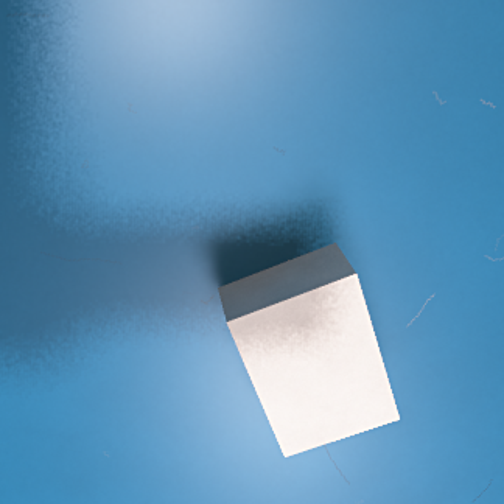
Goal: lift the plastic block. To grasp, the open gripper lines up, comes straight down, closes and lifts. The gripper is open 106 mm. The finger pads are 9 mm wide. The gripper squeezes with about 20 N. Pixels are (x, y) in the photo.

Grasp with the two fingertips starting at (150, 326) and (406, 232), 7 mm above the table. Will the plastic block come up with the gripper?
Yes
